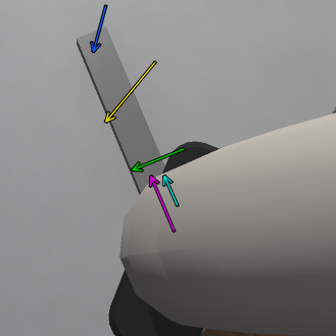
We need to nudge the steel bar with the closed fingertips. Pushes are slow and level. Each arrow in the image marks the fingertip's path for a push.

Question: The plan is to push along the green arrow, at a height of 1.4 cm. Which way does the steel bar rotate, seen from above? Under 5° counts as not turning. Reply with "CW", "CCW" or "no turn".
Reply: CW
